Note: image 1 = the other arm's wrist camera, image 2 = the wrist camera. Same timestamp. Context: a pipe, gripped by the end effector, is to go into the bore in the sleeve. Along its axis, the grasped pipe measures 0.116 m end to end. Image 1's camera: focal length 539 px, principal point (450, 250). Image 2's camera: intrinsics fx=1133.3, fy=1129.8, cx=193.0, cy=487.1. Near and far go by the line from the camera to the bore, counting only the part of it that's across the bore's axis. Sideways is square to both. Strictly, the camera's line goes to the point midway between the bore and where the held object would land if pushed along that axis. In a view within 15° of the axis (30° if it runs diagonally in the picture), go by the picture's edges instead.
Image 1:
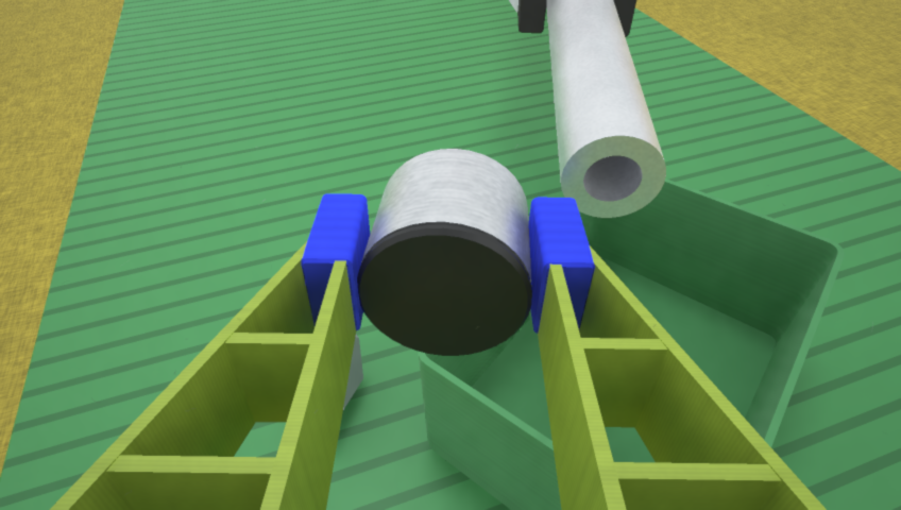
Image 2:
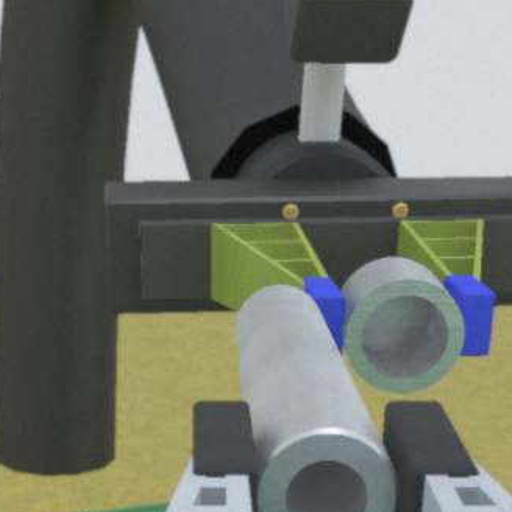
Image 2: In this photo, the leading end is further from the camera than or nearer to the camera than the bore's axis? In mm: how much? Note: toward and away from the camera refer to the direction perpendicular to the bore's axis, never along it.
17 mm nearer

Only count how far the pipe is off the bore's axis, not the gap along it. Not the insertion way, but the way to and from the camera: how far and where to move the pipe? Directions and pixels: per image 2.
17 mm farther from the camera

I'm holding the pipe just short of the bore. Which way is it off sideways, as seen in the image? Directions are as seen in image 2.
Left.

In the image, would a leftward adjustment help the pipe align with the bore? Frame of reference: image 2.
No

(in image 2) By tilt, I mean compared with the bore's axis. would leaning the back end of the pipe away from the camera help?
yes

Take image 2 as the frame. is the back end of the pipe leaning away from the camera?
no
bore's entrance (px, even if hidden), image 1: (454, 213)
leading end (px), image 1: (612, 179)
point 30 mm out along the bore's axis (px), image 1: (463, 141)
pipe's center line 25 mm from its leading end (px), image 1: (600, 115)
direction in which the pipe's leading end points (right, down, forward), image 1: [-0.10, 0.70, -0.71]
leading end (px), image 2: (279, 328)
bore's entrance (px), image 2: (404, 337)
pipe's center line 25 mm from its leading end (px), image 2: (285, 352)
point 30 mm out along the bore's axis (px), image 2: (427, 378)
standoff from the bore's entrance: 8 mm
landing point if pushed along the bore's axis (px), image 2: (276, 318)
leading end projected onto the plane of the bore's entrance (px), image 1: (618, 202)
